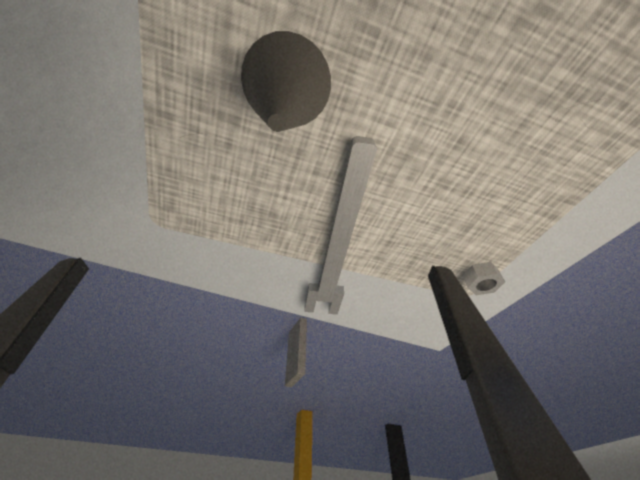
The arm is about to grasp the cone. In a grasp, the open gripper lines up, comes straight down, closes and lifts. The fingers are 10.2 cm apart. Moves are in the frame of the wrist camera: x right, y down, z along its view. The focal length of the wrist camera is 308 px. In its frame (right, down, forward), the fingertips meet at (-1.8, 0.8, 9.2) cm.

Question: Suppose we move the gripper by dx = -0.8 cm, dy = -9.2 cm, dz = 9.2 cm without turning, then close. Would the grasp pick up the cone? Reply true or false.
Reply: true
